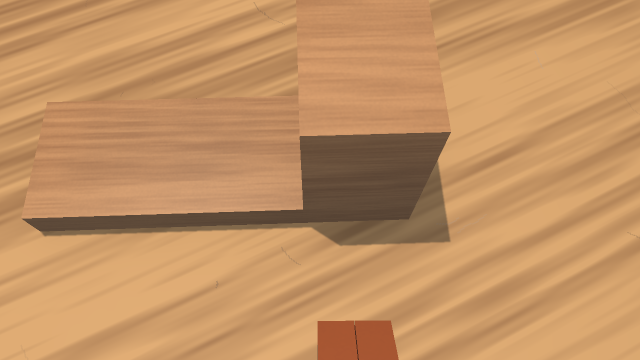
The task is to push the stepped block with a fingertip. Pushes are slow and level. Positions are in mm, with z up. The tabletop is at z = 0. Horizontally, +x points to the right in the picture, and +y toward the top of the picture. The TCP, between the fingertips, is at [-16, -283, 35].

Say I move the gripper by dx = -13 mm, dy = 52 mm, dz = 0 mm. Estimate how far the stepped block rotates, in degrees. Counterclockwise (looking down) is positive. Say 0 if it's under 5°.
0

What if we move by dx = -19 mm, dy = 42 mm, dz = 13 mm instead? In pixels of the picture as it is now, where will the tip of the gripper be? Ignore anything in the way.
[269, 155]

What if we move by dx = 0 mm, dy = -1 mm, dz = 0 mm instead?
[352, 353]

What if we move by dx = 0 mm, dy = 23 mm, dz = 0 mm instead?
[350, 248]
